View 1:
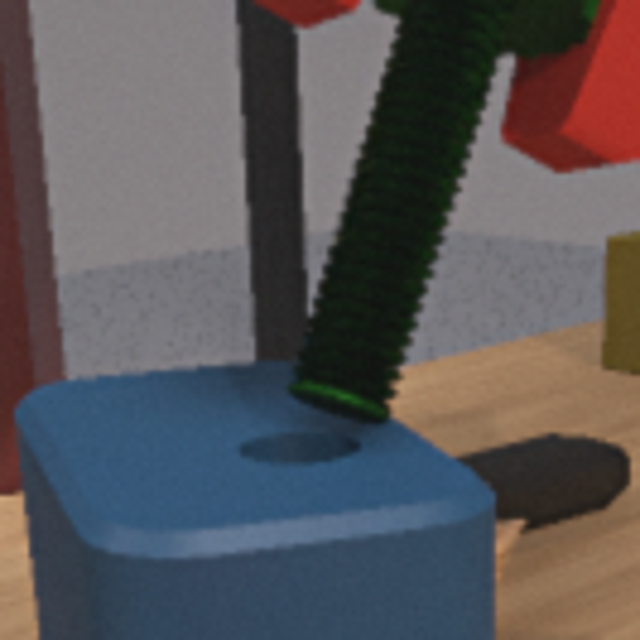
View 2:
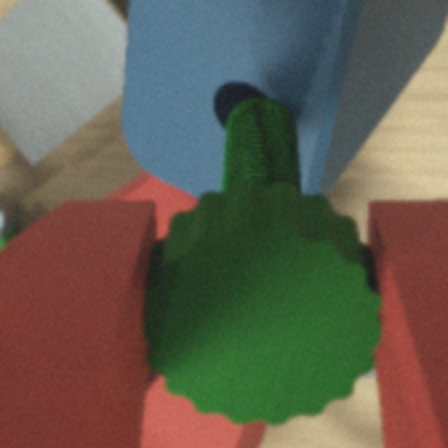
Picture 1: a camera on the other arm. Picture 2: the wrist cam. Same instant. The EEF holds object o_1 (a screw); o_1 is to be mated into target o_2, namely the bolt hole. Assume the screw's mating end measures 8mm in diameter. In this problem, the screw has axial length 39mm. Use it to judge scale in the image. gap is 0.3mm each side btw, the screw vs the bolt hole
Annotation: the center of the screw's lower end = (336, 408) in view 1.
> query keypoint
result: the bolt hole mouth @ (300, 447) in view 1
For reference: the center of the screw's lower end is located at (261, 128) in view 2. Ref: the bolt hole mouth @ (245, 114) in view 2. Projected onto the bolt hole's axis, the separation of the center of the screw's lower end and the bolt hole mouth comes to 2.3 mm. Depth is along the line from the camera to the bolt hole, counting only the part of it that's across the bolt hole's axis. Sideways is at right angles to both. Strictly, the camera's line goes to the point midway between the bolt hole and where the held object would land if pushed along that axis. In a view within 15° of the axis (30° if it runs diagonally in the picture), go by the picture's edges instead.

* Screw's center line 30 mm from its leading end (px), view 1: (459, 9)
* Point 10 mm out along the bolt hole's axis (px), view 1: (293, 305)
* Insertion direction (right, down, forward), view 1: [0.02, 0.93, 0.38]
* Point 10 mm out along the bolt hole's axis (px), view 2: (201, 161)
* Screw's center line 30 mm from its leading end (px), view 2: (261, 274)
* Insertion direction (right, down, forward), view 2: [0.47, -0.48, 0.74]
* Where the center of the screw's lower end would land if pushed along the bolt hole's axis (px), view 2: (271, 117)
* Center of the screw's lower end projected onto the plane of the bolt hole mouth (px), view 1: (337, 439)
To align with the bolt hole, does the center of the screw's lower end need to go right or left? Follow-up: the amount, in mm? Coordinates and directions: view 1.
Left, 3 mm
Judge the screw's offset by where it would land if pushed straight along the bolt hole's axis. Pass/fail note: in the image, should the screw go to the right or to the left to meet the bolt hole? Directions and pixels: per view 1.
To the left
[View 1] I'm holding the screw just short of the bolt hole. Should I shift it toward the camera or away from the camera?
I should shift it toward the camera.
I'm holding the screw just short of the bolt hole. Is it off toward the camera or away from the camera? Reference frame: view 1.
It's off away from the camera.
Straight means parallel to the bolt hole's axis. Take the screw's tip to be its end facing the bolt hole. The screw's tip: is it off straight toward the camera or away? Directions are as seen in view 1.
Toward, by 23°.
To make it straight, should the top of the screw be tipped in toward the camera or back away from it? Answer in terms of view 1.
It should be tipped 23 degrees in toward the camera.
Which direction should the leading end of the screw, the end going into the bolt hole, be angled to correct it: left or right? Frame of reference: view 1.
right
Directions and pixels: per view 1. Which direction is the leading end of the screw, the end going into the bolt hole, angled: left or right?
left
